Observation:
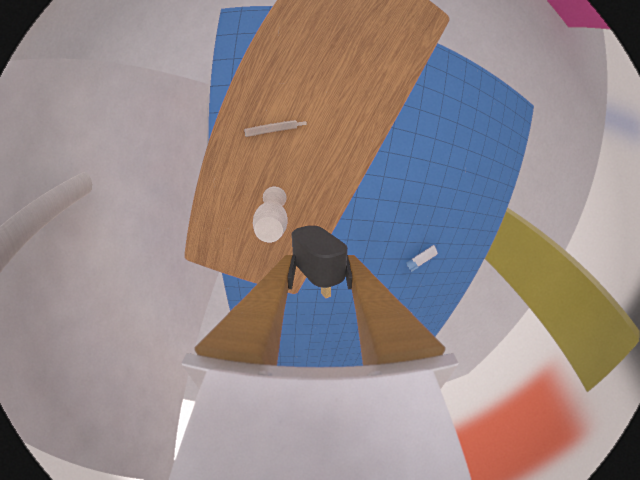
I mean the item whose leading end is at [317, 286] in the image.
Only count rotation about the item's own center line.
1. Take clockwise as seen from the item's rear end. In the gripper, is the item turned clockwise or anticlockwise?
anticlockwise
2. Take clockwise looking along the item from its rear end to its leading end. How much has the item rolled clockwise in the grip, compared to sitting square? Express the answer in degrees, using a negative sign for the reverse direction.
-31
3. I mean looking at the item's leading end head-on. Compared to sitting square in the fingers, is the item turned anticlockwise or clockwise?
clockwise
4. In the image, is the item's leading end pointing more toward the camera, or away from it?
away
